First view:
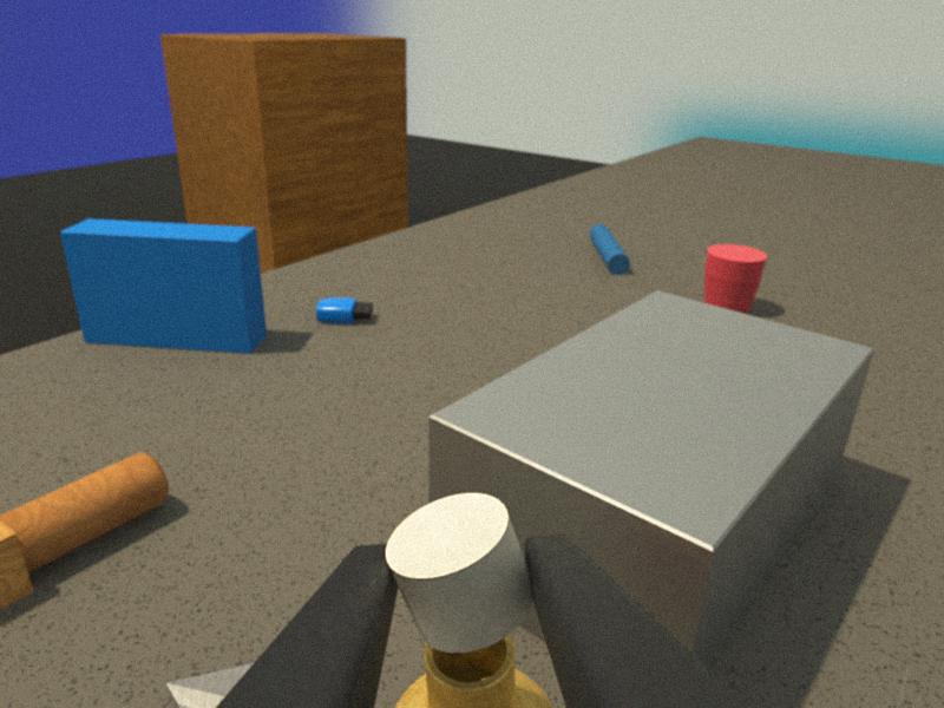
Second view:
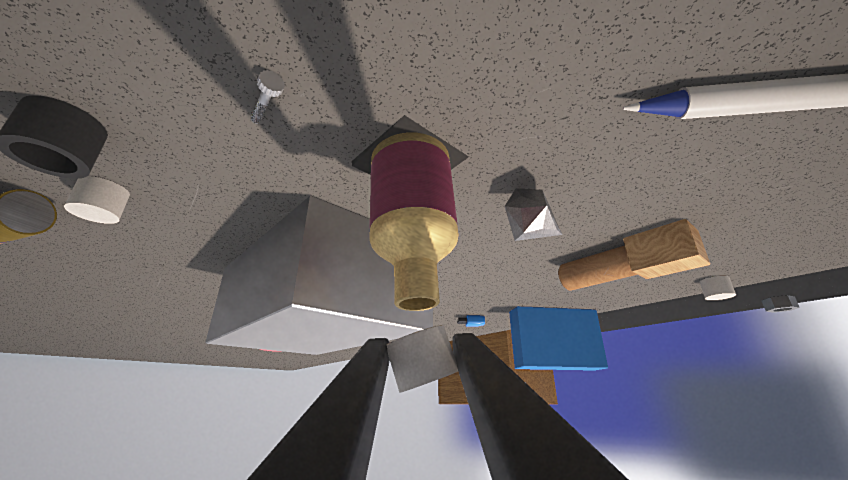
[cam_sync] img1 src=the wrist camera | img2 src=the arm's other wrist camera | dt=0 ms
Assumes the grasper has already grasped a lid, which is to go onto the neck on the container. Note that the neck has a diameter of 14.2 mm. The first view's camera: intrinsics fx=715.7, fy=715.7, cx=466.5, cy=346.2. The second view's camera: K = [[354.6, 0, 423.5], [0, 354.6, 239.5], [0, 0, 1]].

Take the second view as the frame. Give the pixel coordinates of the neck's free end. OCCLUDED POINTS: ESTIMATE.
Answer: (417, 304)
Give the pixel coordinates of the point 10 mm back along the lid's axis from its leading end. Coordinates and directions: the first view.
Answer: (454, 552)
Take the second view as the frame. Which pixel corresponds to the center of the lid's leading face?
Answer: (414, 335)
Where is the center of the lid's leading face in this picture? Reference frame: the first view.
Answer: (475, 605)
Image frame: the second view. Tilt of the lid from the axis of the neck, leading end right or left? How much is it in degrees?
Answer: left, 15.9°
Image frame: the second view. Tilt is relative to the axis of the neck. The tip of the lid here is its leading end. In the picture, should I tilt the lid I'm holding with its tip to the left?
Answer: No
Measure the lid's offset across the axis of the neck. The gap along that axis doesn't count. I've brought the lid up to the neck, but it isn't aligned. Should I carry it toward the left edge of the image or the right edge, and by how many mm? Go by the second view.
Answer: The right edge, 1.2 mm
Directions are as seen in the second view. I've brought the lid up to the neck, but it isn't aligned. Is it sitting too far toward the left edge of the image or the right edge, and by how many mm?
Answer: The left edge, 1.2 mm
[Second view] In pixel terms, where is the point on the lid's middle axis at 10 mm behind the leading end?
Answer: (425, 369)
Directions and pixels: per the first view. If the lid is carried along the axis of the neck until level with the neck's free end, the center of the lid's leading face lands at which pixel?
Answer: (477, 649)
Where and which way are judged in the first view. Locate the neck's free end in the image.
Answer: (469, 649)
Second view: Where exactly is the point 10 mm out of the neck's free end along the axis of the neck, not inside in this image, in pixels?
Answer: (418, 336)
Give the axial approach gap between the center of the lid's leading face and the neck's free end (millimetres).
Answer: 9.8 mm
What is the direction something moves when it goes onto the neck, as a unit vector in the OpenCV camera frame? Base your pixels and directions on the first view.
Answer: [0.03, 0.87, 0.49]
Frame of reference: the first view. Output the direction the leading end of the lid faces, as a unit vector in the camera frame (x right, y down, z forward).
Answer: [0.31, 0.89, 0.34]
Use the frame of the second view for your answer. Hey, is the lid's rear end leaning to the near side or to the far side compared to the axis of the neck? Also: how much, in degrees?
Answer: far side, 8.3°
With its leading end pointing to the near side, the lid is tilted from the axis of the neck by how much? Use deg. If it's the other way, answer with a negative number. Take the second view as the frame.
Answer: 8.3
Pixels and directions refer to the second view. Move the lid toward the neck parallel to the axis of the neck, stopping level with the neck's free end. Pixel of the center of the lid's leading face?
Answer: (413, 304)
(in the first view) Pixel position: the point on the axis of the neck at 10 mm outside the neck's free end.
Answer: (467, 604)
